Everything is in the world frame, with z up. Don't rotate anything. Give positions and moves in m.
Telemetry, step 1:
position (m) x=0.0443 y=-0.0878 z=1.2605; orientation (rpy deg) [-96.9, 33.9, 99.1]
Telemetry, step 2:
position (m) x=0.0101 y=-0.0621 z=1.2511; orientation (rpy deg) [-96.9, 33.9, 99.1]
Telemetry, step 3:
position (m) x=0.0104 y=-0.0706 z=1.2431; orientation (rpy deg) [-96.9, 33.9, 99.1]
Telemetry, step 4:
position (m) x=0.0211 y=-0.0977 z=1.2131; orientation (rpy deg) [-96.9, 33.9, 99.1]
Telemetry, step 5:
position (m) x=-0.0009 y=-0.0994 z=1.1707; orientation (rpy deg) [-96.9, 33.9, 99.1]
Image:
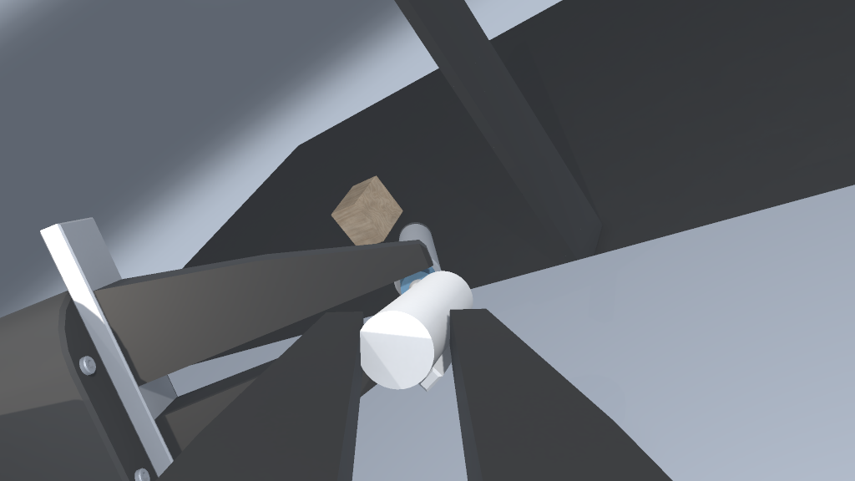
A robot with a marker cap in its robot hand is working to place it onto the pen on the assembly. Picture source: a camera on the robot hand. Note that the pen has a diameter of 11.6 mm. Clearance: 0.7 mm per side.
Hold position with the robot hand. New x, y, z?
x=-0.0009 y=-0.0994 z=1.1707
